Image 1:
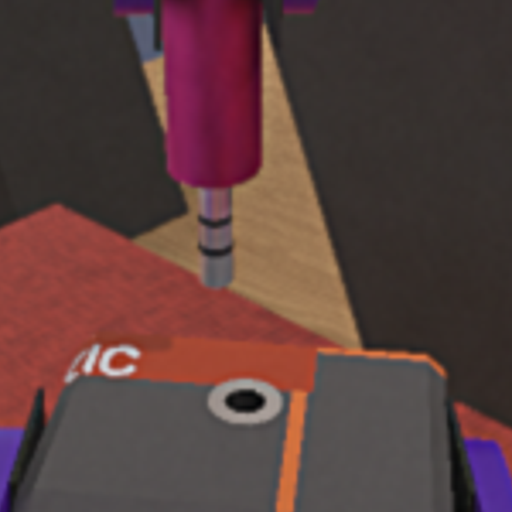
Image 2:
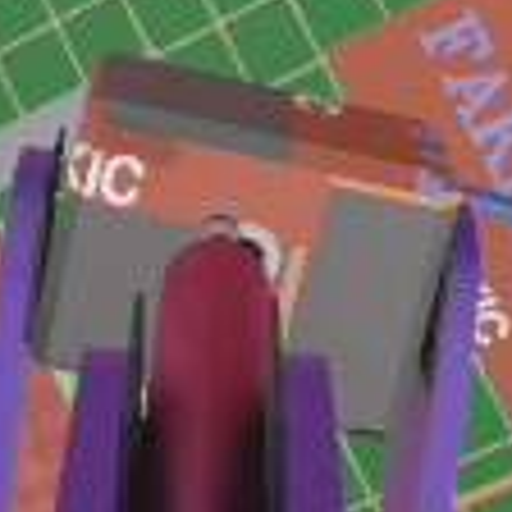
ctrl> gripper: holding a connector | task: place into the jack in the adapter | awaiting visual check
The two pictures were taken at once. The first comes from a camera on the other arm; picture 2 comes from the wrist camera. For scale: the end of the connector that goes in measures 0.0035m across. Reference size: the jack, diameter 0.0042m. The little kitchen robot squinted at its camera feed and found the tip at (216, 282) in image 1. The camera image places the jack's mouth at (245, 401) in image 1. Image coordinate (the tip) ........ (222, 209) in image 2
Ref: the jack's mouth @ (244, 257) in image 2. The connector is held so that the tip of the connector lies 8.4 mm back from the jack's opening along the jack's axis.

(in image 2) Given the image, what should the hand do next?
Tilt the connector's back end 5 deg toward the camera, pivoting on its tip. Shift the connector 2.2 mm right and 8.8 mm away from the camera. Then slide it straight in.
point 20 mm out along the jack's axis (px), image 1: (249, 220)
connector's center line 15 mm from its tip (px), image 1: (214, 155)
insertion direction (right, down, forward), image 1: [-0.03, 0.96, 0.28]
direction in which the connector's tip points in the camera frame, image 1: [0.00, 0.93, 0.36]
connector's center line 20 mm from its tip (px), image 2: (212, 325)
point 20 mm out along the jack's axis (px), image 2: (245, 356)
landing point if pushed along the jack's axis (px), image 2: (222, 175)
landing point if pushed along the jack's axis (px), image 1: (215, 352)
